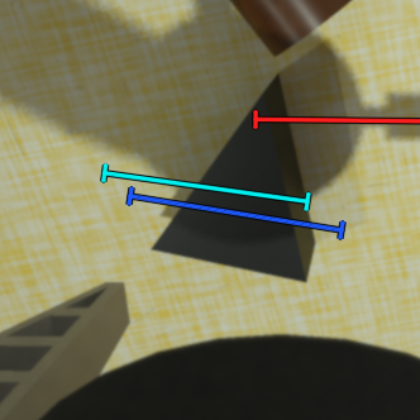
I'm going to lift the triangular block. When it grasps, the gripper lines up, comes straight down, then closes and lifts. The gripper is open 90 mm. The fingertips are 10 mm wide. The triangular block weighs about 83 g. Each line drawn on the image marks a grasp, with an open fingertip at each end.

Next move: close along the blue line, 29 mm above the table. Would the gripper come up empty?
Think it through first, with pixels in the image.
Open fingertips: (130, 196) and (341, 230)
Way in: clear.
The fingers overlap it by 5 mm from their tips.
Width at the pads: 52 mm
Once gripped, the pads press on it about 25° from head-on.
Weight: about 83 g
Center of mass: (249, 194), 4 mm horizontally from the middle of where it's gripped
The pads can hold that.
Answer: No.
